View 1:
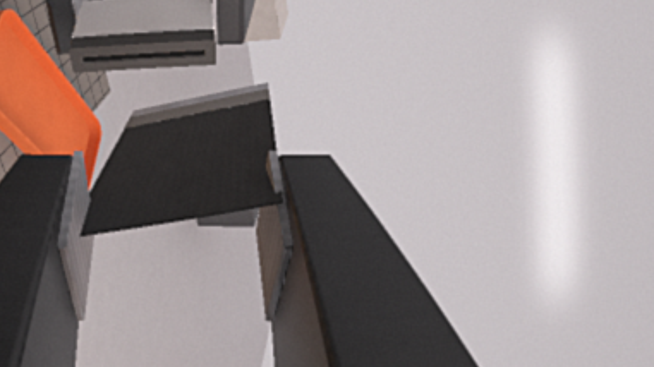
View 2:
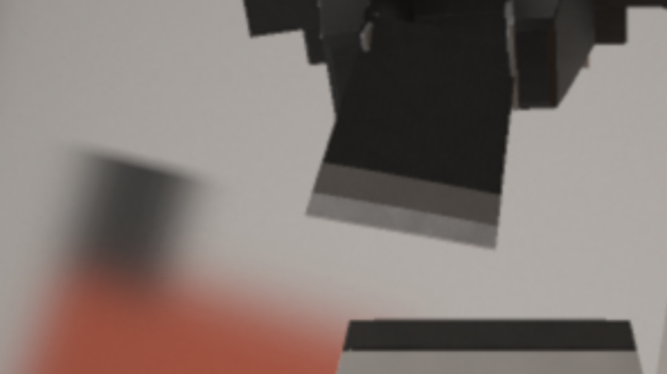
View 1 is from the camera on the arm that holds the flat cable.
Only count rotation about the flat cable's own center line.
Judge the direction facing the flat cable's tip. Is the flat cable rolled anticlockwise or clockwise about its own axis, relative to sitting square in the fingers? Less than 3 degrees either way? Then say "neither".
clockwise

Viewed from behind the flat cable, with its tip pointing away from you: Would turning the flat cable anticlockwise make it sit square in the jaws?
no
